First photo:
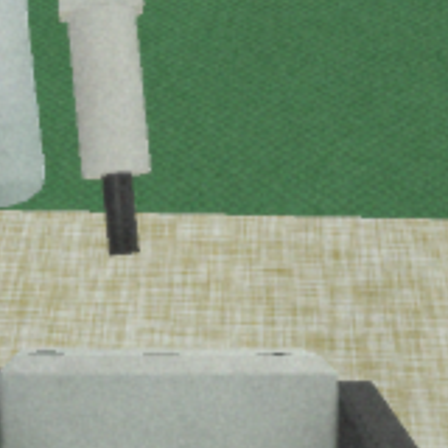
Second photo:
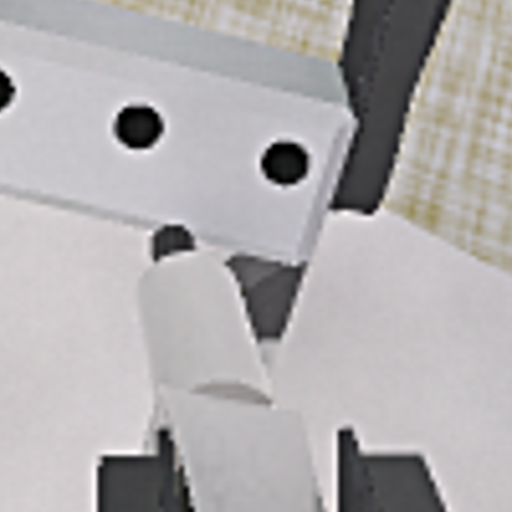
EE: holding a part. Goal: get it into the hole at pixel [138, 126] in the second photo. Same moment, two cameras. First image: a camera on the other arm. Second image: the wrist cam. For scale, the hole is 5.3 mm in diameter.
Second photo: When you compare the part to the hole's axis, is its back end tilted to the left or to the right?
Right
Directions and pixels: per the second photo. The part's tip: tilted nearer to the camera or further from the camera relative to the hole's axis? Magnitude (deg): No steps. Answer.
Nearer, 2 deg
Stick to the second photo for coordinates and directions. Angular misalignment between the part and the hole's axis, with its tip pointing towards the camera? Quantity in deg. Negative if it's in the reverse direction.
2
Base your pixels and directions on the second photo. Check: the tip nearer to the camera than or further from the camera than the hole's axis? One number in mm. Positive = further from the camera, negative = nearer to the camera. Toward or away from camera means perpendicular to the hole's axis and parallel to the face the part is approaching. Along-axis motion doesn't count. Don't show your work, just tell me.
7
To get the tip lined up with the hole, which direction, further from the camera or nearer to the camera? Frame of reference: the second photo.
Nearer
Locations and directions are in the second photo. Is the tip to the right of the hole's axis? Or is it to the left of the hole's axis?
Right
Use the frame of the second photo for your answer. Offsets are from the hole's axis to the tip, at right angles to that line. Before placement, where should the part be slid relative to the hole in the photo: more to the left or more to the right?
It should be slid more to the left.
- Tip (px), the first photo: [124, 254]
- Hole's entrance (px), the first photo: [160, 353]
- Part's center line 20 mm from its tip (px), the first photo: [111, 121]
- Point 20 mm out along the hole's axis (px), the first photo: [159, 213]
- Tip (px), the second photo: [172, 243]
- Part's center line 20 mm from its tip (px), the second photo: [197, 339]
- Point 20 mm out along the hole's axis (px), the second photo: [140, 202]
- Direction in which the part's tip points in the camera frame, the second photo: [-0.09, -0.38, 0.92]
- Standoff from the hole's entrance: 14 mm
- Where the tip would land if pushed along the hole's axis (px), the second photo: [168, 188]
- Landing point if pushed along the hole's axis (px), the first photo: [124, 350]
